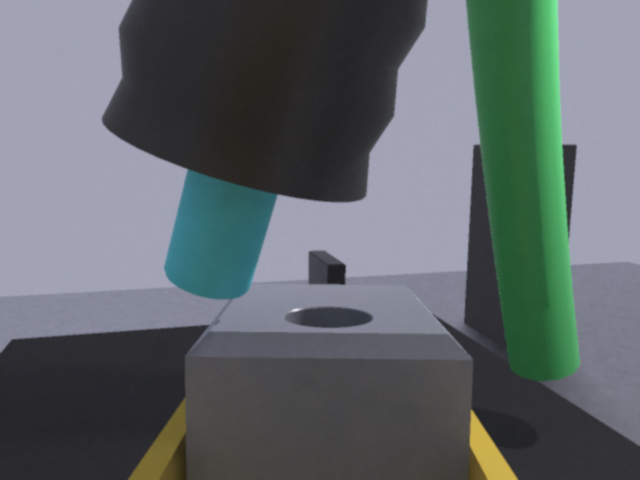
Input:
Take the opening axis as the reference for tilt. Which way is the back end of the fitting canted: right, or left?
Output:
It's canted right.
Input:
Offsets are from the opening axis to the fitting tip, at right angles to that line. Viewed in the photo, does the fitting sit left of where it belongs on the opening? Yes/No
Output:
Yes
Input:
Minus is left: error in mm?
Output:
-12.4 mm
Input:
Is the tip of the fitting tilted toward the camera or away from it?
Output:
away
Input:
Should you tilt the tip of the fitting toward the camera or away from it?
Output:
toward
